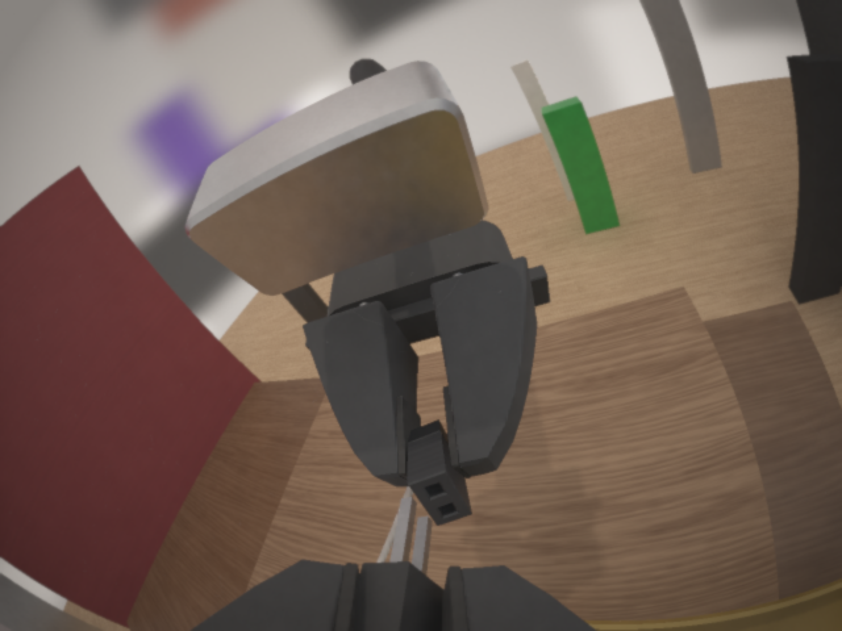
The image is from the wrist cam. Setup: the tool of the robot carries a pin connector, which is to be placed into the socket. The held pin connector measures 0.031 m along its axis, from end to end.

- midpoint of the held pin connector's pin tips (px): x=417, y=510
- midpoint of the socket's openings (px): x=441, y=501
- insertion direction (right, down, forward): [-0.01, -0.24, 0.97]
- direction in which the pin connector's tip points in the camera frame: [0.12, -0.44, 0.89]
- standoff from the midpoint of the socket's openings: 10 mm
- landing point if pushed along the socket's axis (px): x=416, y=479

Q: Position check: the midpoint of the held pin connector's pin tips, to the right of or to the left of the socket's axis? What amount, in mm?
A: left, 5 mm

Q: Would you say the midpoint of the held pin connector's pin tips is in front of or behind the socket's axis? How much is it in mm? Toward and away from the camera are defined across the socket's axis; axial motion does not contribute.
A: in front, 8 mm

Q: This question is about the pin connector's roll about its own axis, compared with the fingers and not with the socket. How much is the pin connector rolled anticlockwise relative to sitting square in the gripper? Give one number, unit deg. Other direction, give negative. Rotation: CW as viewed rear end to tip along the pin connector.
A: +27

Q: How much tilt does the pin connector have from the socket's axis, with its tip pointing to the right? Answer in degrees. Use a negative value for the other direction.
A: +8

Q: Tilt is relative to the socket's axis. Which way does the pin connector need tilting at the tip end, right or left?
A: Left

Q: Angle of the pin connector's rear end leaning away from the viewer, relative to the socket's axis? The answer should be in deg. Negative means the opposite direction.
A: +12

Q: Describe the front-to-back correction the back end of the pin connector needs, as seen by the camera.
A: Leaning toward the camera
